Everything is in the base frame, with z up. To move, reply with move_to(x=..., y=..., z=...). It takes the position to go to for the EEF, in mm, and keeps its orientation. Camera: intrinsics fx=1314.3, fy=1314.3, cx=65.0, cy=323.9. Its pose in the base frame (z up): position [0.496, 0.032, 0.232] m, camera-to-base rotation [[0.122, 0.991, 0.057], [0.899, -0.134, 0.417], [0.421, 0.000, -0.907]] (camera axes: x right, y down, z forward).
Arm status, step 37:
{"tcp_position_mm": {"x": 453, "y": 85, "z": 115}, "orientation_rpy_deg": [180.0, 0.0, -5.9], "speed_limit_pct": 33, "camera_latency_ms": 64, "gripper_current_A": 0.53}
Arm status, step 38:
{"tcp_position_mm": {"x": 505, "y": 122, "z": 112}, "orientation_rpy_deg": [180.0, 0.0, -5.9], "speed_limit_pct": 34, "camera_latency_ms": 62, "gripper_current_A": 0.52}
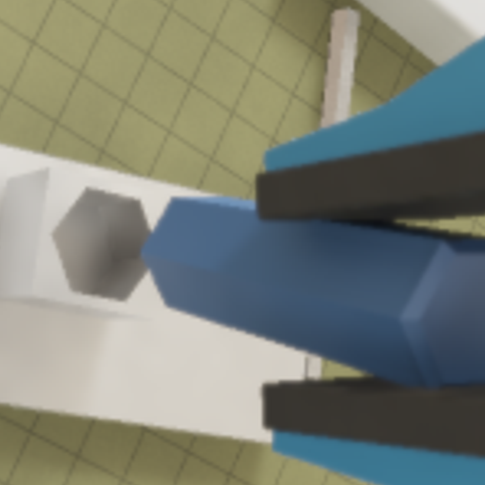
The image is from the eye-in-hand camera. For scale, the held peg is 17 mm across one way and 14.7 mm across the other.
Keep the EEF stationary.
move_to(x=505, y=122, z=112)
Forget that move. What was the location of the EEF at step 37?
{"x": 453, "y": 85, "z": 115}
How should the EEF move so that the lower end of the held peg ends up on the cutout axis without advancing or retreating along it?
move_to(x=503, y=122, z=112)
